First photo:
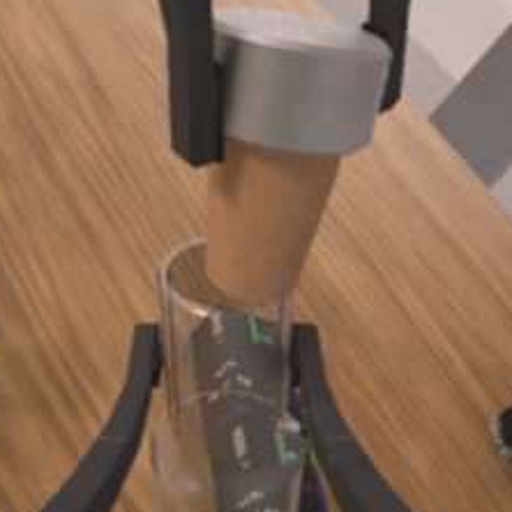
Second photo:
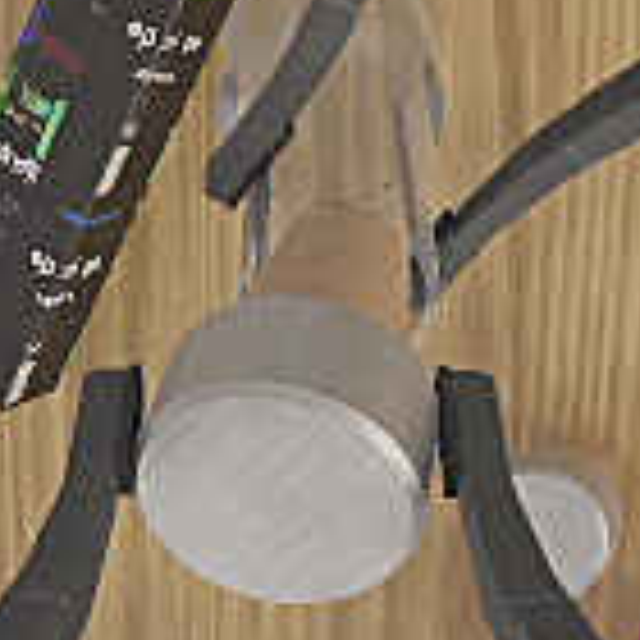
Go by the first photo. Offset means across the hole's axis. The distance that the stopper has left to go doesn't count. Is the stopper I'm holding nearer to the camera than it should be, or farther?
It's nearer than it should be.

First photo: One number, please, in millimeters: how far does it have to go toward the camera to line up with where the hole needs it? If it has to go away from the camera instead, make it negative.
-7 mm

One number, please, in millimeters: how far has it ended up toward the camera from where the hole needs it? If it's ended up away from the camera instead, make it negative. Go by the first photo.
+7 mm

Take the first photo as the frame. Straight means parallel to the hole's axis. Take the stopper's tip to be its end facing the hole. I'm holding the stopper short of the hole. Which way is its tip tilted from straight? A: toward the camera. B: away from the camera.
A

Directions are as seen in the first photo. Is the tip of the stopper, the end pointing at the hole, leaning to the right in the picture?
No

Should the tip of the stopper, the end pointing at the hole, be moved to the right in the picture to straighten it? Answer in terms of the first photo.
Yes

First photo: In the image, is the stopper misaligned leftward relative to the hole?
No

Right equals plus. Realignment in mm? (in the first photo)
-4 mm
